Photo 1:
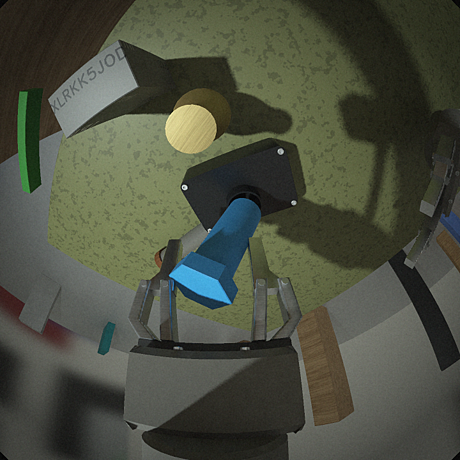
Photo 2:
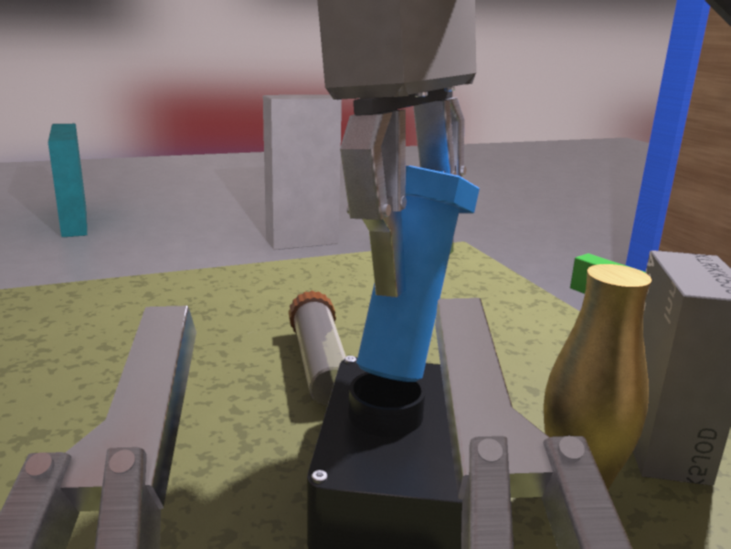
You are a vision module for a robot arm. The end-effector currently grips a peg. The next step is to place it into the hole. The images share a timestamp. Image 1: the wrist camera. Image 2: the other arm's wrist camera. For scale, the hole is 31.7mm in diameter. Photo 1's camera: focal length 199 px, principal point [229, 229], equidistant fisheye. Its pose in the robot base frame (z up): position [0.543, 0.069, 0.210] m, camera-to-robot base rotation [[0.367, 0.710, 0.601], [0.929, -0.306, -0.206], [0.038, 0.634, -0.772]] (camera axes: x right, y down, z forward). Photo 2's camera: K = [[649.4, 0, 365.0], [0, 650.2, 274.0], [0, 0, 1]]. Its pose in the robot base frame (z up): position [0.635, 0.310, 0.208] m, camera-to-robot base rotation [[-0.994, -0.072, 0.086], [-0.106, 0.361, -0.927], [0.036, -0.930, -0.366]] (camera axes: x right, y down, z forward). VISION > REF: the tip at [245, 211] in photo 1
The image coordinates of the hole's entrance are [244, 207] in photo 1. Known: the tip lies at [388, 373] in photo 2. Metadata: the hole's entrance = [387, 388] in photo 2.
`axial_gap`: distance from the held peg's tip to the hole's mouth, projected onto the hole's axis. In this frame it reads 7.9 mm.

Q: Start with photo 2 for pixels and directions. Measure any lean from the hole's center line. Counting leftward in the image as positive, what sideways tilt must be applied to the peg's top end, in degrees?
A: 9°
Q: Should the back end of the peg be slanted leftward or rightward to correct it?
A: It should be slanted leftward.
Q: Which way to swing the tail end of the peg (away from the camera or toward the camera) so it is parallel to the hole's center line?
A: Toward
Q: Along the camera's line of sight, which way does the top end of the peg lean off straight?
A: Away from the camera
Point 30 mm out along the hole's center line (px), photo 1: [248, 226]
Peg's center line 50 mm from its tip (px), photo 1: [224, 246]
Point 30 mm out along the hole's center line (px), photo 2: [390, 330]
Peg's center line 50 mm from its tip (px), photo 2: [412, 267]
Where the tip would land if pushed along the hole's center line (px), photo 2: [387, 388]
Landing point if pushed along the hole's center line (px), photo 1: [244, 207]
